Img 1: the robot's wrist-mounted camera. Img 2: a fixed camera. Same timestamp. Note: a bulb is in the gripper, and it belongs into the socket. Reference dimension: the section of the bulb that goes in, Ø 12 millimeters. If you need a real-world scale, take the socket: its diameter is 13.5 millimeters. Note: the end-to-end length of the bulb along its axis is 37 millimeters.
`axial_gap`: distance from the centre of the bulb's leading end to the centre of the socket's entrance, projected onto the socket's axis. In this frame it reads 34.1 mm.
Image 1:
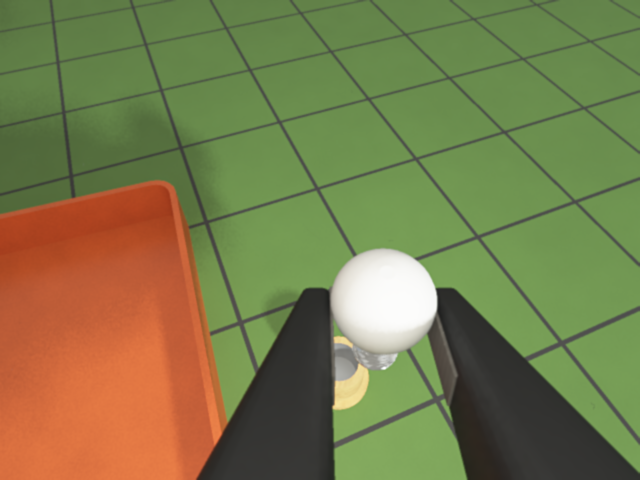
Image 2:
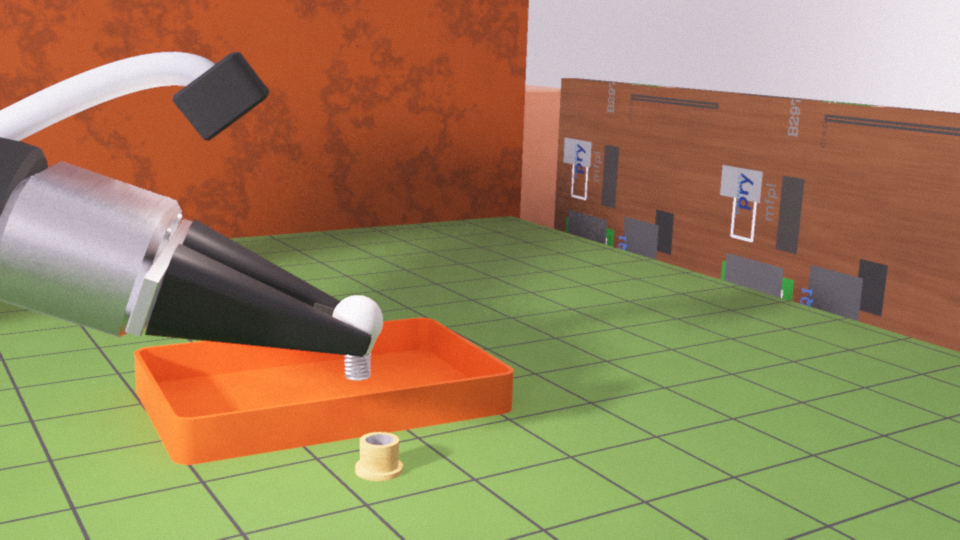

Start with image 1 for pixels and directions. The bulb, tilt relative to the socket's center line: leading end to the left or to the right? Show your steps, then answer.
Leading end at (374, 349)
30 mm back along its center line: (384, 291)
If it were straight, that would be at (388, 290)
The difference has a component of 3.9 px to the left
At about 4.84 px/mm, that's 3.9 / 4.84 = 0.8 mm
Its rear end leans asin(0.8 / 30) = 2° that way, so its leading end points to the right
Answer: Right

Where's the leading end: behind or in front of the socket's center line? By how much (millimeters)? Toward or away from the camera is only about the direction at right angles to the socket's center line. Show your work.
Image 1: leading end at (374, 349), socket at (338, 361)
Image 2: leading end at (357, 376), socket at (379, 439)
Let g be the gap along the axis, d the offset away from image 1's camera, and s the offset to the right in image 1
s ≈ 9.9 mm
In image 1 it looks 3.9 mm out along the axis: 0.38 g + 0.92 d - 0.08 s = 3.9
In image 2 it looks 28.1 mm out along the axis: 0.92 g - 0.05 d - 0.39 s = 28.1
Solving: g = 34.2 mm, d = -9.0 mm
Answer: In front, 9.0 mm
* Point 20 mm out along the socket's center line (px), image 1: (341, 335)
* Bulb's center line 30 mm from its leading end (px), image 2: (357, 312)
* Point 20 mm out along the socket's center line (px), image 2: (379, 399)
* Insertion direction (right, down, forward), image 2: [-0.03, 0.97, 0.23]
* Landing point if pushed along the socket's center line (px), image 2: (357, 447)
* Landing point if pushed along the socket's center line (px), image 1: (364, 393)

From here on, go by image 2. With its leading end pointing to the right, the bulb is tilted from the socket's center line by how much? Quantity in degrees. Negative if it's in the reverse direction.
0

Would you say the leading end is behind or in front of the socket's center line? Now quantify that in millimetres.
In front, 8.6 mm

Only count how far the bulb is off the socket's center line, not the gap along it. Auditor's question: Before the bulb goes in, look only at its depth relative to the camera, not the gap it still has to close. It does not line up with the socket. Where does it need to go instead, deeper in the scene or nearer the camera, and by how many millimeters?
Deeper in the scene, 8.6 mm
